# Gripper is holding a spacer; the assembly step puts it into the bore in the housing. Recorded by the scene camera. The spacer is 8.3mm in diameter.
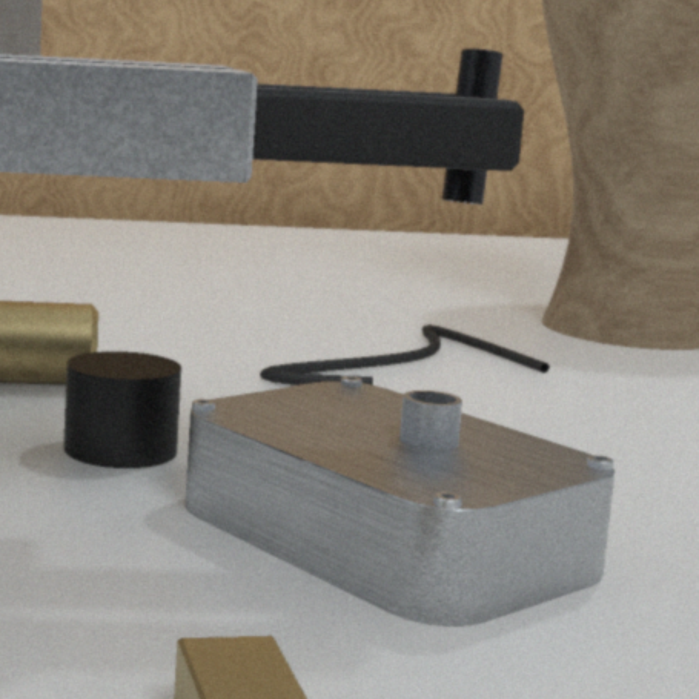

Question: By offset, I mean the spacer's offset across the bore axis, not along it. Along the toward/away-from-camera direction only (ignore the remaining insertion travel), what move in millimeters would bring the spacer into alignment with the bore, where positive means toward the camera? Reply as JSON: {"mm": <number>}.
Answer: {"mm": 3}
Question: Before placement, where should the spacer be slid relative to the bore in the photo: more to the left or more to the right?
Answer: It should be slid more to the left.
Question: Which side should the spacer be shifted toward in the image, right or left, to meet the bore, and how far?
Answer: Left, 2 mm
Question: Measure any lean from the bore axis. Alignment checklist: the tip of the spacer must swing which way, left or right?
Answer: right
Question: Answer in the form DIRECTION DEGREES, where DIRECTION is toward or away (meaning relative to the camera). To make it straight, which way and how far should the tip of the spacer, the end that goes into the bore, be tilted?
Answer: away 8
